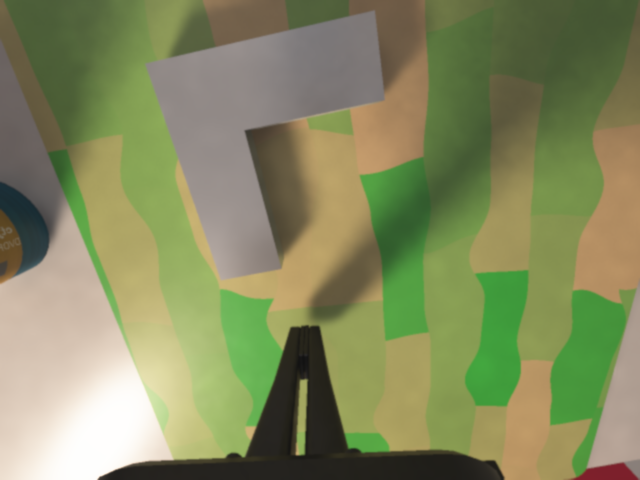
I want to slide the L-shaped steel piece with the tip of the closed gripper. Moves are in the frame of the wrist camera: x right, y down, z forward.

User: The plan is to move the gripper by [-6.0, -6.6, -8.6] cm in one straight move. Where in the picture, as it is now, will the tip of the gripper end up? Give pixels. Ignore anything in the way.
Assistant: [59, 188]

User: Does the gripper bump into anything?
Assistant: No

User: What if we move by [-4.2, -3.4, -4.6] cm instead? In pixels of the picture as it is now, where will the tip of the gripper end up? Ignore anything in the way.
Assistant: [193, 287]

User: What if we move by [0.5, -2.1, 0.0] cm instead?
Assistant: [315, 298]

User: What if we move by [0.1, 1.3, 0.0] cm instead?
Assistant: [306, 360]

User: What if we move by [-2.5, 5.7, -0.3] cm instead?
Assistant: [259, 444]
